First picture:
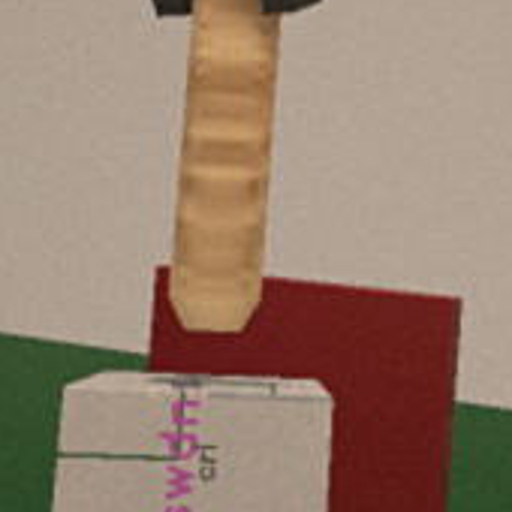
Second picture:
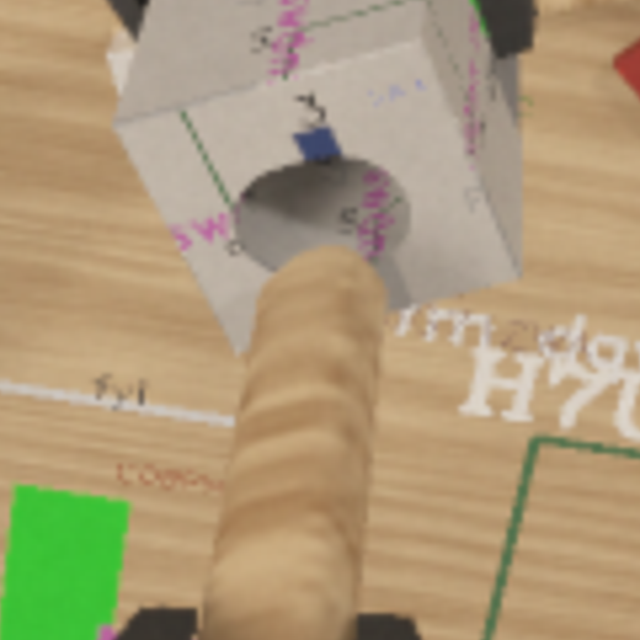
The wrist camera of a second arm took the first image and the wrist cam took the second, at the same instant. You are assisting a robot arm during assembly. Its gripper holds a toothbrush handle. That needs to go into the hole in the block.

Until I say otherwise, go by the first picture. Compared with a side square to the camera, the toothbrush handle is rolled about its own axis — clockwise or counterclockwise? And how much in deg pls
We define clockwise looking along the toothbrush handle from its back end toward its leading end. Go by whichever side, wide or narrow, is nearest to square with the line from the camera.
Clockwise, 3°

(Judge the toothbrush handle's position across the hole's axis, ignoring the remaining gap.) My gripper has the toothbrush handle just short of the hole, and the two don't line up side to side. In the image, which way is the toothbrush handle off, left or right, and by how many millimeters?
Left, 1 mm

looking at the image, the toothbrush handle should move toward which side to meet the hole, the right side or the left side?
the right side
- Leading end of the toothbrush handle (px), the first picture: [212, 330]
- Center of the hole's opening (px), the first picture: [214, 382]
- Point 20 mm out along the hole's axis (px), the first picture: [225, 223]
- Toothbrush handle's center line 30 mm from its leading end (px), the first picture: [230, 98]
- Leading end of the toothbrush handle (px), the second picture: [326, 268]
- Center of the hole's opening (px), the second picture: [321, 218]
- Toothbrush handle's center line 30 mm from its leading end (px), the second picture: [290, 535]
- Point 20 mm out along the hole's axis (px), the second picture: [301, 374]
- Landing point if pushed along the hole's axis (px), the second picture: [332, 222]
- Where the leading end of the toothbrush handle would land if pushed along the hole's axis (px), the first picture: [208, 381]

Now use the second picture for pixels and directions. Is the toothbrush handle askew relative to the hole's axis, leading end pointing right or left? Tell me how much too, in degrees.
0°
